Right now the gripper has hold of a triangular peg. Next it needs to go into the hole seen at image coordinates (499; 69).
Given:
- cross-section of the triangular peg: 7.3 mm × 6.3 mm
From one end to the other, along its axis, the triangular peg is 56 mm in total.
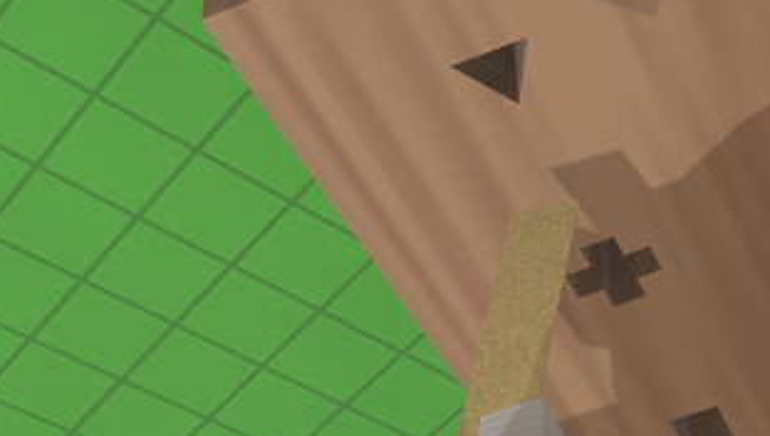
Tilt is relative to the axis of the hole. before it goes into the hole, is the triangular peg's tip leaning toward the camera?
yes

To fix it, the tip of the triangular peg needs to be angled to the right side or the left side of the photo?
It needs to be angled to the left side.

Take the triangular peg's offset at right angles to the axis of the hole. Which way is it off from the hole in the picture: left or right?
Right

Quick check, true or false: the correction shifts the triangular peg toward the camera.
True
